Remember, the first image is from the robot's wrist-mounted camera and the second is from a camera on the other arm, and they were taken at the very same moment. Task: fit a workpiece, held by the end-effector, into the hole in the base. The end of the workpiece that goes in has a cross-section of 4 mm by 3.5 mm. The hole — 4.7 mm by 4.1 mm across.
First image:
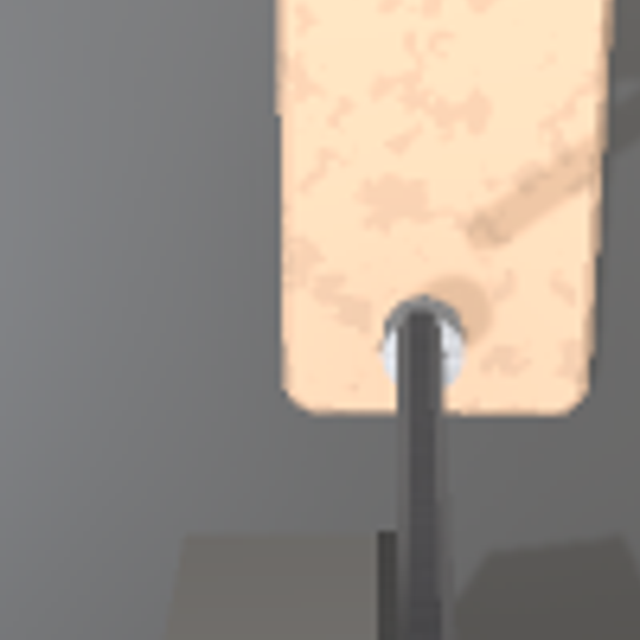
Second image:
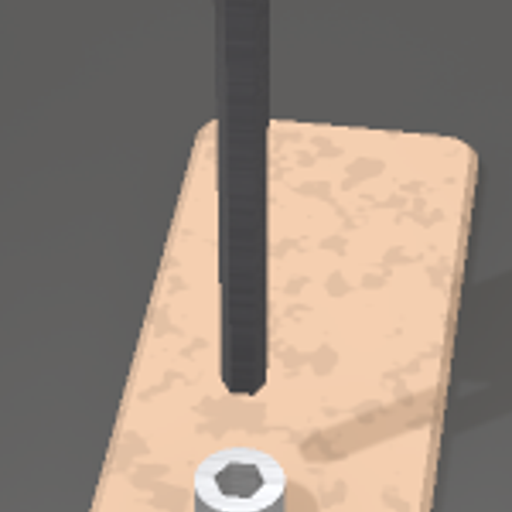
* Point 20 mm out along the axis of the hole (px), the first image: [425, 445]
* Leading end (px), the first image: [420, 325]
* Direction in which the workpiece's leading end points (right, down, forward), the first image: [0.01, -0.46, 0.89]
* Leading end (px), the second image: [244, 382]
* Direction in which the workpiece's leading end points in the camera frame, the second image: [0.01, 0.62, 0.78]
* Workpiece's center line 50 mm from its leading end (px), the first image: [425, 594]
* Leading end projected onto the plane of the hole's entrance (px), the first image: [419, 300]
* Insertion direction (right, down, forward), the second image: [0.01, 0.62, 0.78]
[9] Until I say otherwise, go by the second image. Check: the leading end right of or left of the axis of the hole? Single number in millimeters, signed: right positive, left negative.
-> 0
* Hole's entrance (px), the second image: [239, 480]
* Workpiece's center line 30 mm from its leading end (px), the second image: [242, 92]
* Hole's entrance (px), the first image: [423, 356]
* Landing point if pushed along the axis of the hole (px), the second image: [244, 433]
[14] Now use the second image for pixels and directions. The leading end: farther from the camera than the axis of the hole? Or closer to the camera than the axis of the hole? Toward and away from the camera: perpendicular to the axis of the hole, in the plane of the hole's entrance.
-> Farther
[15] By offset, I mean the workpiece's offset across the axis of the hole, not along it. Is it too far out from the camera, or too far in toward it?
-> Too far out from the camera, 6 mm.
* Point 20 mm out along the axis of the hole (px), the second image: [238, 307]
